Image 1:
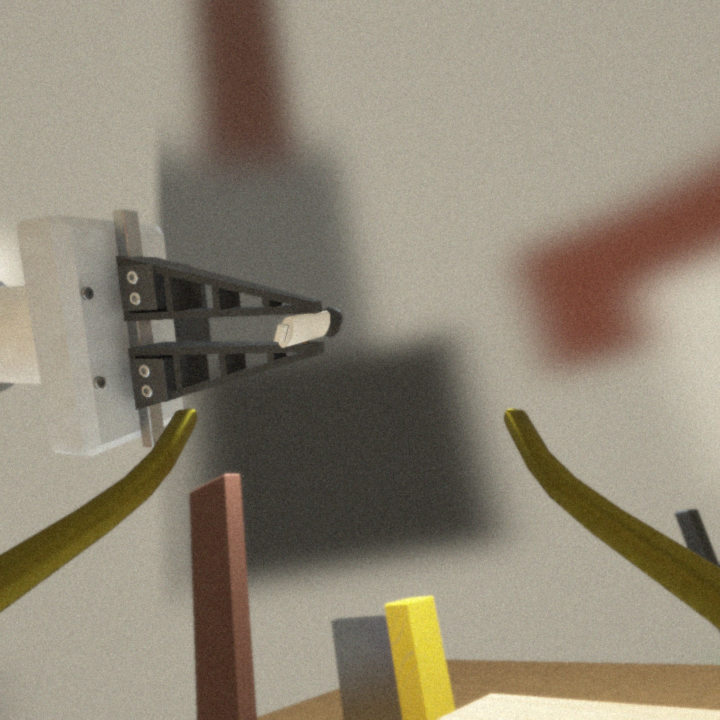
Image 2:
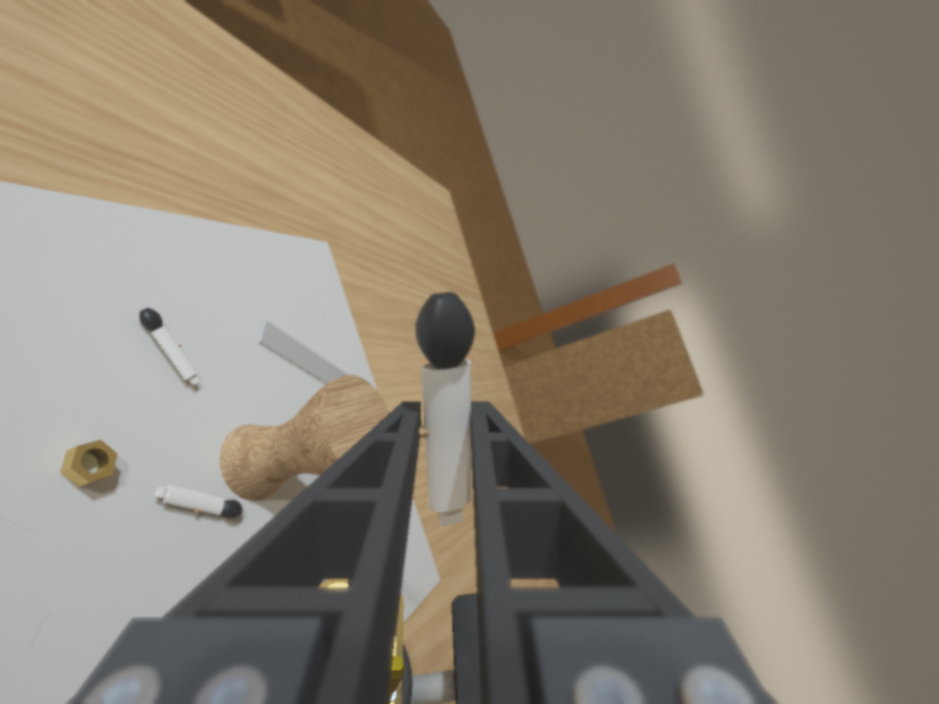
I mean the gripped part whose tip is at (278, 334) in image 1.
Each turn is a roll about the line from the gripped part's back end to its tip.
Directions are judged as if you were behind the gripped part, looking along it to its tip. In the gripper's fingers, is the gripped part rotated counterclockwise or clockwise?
Counterclockwise

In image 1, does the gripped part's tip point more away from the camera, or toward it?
Toward
